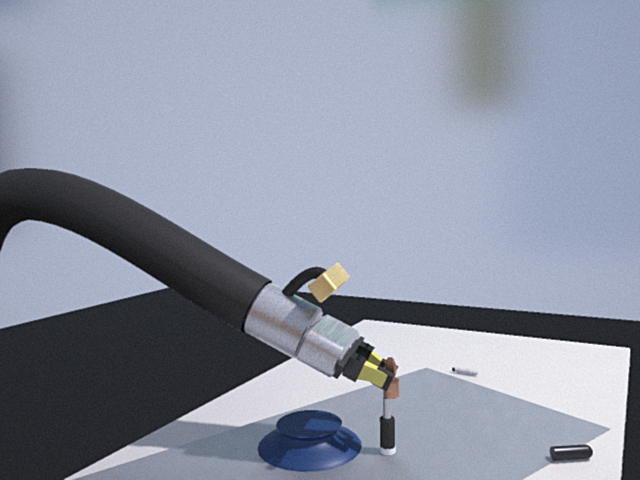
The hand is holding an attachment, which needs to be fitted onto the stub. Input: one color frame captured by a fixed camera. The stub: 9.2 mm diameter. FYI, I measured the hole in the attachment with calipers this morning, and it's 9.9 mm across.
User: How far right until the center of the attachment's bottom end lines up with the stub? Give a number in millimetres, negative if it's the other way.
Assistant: -5
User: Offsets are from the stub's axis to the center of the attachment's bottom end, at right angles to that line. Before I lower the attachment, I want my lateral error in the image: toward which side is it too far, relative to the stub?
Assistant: The right.
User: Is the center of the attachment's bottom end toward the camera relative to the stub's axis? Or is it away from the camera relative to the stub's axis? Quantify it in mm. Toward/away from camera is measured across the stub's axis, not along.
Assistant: Hard to tell from this view: probably between 7 mm toward and 5 mm away. I'd look again from closer, or from another side.
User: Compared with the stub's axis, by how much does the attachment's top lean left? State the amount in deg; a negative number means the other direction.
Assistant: 1
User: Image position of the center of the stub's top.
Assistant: [386, 396]
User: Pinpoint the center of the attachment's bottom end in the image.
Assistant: [391, 395]
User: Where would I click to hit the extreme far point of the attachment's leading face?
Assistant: [391, 392]
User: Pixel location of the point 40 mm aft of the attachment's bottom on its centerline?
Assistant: [390, 361]
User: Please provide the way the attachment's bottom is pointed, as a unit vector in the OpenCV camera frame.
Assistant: [0.05, 0.98, 0.17]
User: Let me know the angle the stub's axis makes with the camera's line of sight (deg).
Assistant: 68°
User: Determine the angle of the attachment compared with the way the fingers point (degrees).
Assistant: 65°
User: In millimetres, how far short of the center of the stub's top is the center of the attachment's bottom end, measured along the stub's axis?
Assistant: 2 mm
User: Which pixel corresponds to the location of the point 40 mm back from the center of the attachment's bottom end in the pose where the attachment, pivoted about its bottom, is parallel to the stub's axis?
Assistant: [390, 361]
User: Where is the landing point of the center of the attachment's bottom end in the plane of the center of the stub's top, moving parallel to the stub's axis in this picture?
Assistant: [391, 397]
